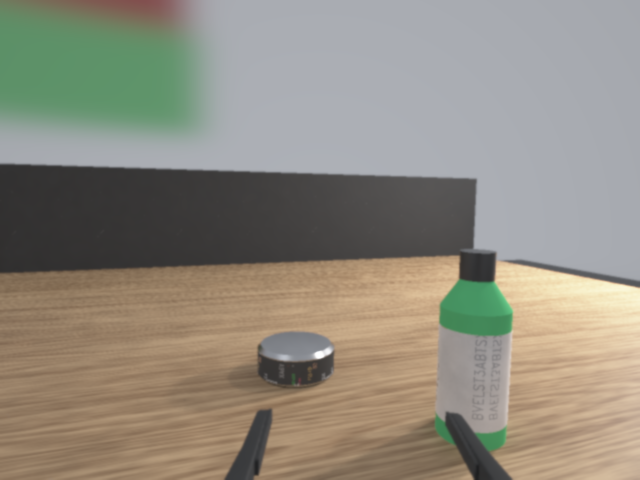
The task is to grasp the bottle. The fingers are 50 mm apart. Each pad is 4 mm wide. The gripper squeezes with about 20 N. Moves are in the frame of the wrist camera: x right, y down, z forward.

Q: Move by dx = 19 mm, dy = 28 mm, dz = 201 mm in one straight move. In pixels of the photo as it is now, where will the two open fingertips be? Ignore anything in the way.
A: (326, 340) and (390, 341)

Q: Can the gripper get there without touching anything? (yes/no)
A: yes

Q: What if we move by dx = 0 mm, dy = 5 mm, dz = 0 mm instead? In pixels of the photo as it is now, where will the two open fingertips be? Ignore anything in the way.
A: (272, 433) and (444, 436)

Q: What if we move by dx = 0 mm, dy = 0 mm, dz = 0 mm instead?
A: (273, 415) and (446, 418)
